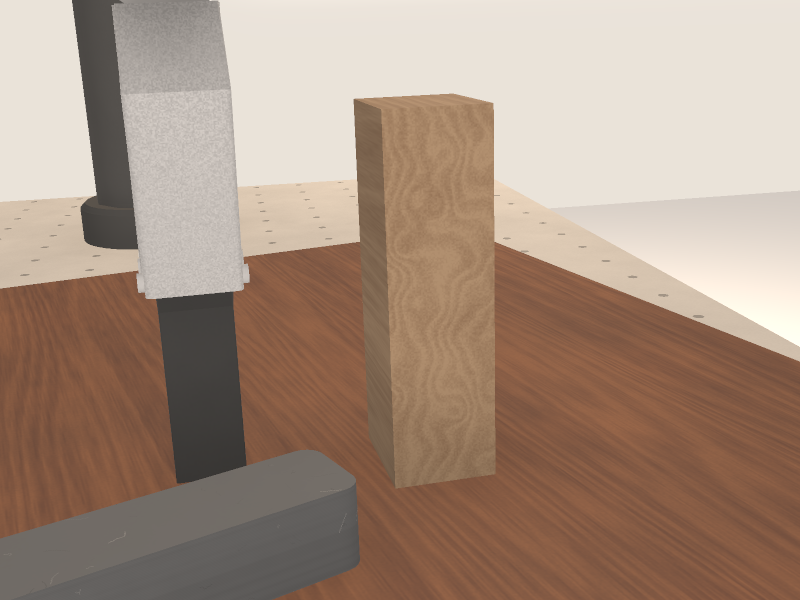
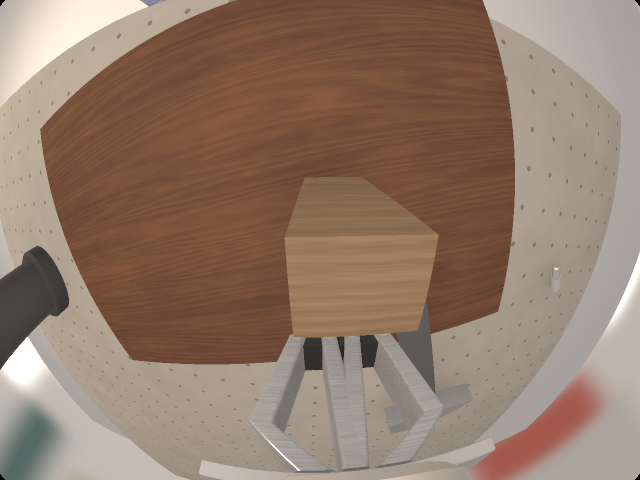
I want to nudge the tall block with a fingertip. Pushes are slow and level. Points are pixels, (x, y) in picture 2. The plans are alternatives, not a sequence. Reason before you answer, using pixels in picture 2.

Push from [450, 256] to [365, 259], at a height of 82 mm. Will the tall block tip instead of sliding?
Center of mass: [341, 225]
The push is 82 mm up, and the edge of the base is 17 mm past the center of mass.
Tipping takes table friction over about 0.2, and most tables have more.
Answer: Yes

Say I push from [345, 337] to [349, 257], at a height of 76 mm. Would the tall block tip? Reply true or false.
Center of mass: [341, 225]
The push is 76 mm up, and the edge of the base is 14 mm past the center of mass.
Tipping takes table friction over about 0.2, and most tables have more.
Answer: true
